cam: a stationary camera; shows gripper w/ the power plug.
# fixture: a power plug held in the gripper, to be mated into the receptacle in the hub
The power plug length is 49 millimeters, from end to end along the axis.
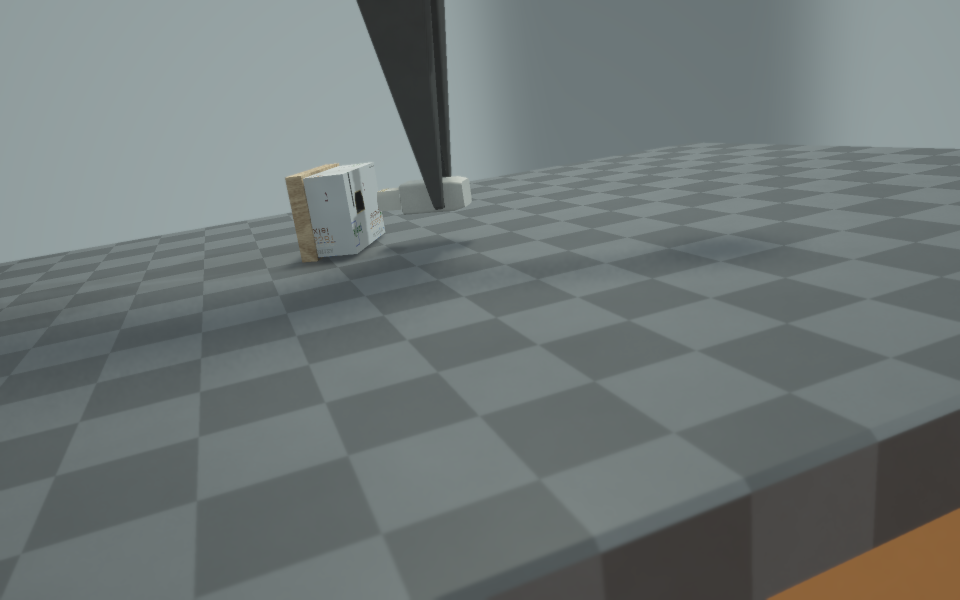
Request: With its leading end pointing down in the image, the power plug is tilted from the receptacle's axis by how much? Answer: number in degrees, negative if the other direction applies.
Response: -1
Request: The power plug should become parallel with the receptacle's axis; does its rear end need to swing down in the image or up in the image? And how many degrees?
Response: 1° up
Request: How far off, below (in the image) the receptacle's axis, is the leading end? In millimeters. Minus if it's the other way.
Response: 0
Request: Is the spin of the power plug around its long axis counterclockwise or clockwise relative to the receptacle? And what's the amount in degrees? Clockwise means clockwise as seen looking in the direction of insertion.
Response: 1° counterclockwise
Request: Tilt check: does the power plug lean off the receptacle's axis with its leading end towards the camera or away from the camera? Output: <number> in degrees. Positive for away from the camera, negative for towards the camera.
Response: +7
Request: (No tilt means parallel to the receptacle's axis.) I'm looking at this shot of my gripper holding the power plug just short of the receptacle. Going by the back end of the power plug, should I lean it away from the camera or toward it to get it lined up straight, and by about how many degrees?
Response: Away from the camera, 7°
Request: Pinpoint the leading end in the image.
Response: [381, 199]
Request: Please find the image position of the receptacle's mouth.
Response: [359, 201]
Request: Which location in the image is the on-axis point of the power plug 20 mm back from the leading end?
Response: [415, 196]
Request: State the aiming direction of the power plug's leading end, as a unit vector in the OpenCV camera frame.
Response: [-0.96, 0.04, 0.29]
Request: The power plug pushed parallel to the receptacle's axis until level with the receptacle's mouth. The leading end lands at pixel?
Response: [359, 202]
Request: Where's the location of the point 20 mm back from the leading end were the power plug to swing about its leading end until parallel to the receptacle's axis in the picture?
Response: [416, 196]
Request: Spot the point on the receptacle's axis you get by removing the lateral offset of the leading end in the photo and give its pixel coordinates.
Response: [381, 199]
